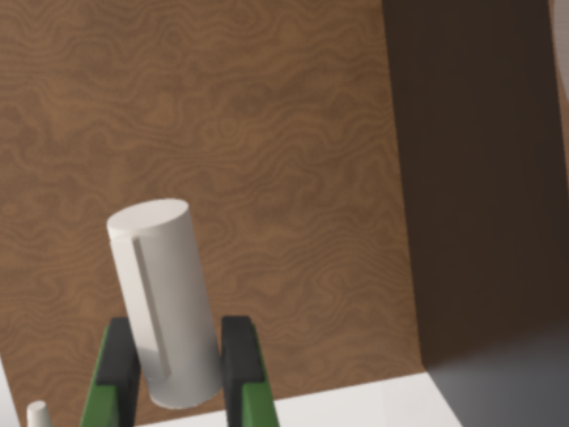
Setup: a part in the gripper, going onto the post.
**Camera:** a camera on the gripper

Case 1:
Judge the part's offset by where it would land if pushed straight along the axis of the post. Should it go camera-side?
No.
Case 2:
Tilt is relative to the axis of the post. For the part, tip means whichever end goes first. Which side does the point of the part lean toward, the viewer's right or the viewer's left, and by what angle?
The viewer's right, 6°
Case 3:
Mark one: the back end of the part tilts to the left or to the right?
left
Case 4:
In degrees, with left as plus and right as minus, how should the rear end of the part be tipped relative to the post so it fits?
-6°
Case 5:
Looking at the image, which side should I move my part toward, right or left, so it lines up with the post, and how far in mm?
Left, 32.2 mm
